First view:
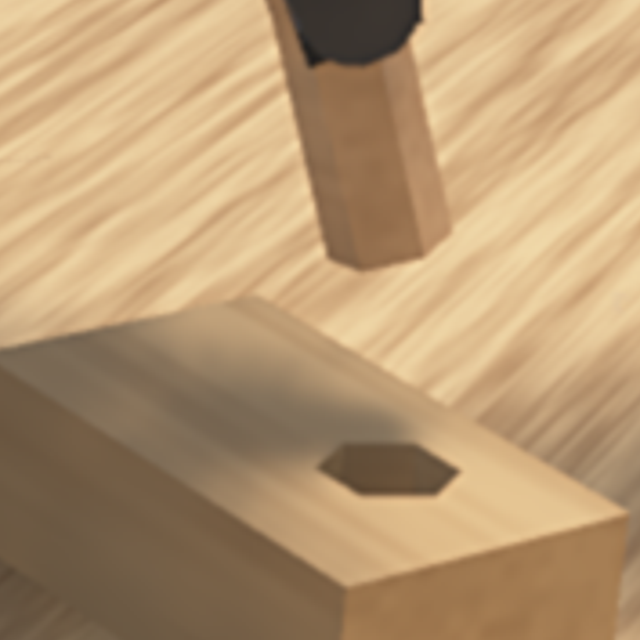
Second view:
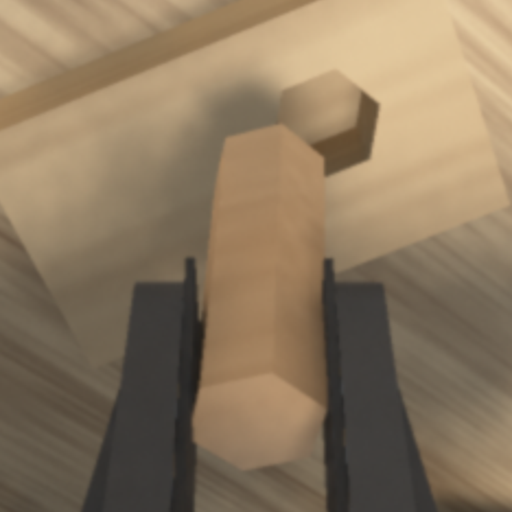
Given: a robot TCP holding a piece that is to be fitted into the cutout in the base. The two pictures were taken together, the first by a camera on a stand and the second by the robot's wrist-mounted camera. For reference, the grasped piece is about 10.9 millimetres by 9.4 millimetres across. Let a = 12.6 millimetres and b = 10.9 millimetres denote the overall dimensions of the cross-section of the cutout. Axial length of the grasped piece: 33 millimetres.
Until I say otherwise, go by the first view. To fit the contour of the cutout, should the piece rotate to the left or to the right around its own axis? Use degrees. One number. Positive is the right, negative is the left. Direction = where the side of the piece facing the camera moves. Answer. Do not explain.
4
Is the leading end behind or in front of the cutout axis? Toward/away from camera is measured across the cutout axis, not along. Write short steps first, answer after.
The first view: leading end at [390, 246], cutout at [389, 469]
The second view: leading end at [269, 171], cutout at [326, 125]
Let g be the gap along the axis, d the offset away from the first view's camera, and s the offset to the right in the first view
s ≈ -1.7 mm
In the first view it looks 18.8 mm out along the axis: 0.91 g + 0.41 d = 18.8
In the second view it looks -6.6 mm across the axis (right is positive): -0.78 d + 0.62 s = -6.6
Solving: g = 17.5 mm, d = 7.1 mm
Answer: Behind
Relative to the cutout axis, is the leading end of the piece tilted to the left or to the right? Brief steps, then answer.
Leading end at [390, 246]
10 mm back along its center line: [365, 137]
If it were straight, that would be at [400, 135]
The difference has a component of 34.9 px to the left
At about 12.01 px/mm, that's 34.9 / 12.01 = 2.9 mm
Its tail end leans asin(2.9 / 10) = 17° that way, so its leading end points to the right
Answer: Right
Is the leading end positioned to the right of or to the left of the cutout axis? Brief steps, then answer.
Leading end at [390, 246], cutout at [389, 469]
Gap along the axis ≈ 17.4 mm
Pushed straight in, it lands at [372, 434]
Its miss has a component of 20.3 px to the left
Scale that way ≈ 11.84 px/mm
Offset = 20.3 / 11.84 = 1.7 mm
Answer: Left
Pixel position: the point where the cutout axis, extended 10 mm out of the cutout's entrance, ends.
[399, 361]
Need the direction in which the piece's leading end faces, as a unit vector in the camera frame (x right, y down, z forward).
[0.16, 0.92, 0.35]
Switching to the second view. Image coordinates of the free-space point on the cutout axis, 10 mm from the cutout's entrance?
[336, 153]
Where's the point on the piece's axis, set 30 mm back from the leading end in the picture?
[258, 396]
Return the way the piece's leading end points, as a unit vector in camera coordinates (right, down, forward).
[-0.02, -0.69, 0.72]
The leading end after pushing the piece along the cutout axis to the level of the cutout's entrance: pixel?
[260, 121]
